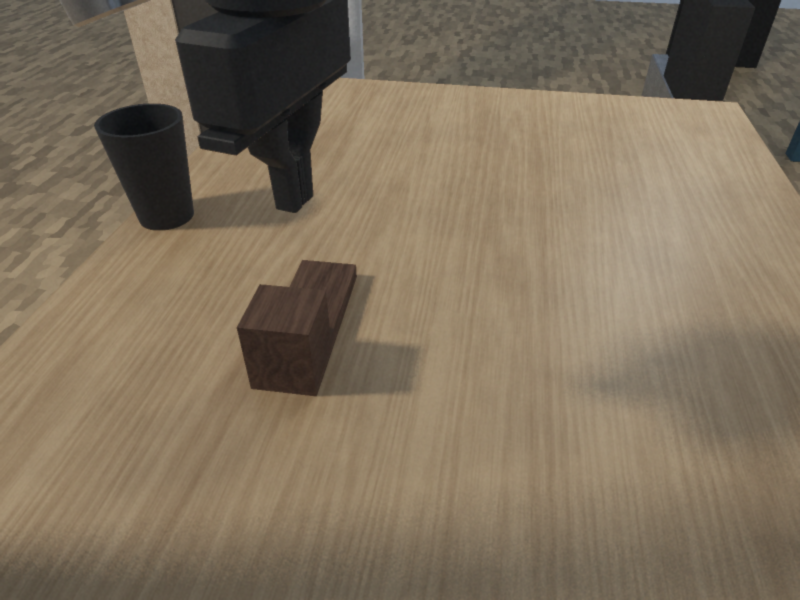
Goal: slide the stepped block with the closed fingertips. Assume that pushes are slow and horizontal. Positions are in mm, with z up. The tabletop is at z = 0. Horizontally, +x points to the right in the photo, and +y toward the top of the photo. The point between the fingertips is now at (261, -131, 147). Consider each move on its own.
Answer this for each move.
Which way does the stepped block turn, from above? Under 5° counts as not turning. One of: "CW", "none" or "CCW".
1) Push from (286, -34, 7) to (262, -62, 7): CCW
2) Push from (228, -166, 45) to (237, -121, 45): none
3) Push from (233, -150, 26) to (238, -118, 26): none
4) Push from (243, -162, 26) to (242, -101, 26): none
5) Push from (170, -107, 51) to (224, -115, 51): CCW
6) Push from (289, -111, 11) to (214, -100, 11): CW
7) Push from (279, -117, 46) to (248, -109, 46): CW
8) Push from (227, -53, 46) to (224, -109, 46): CCW
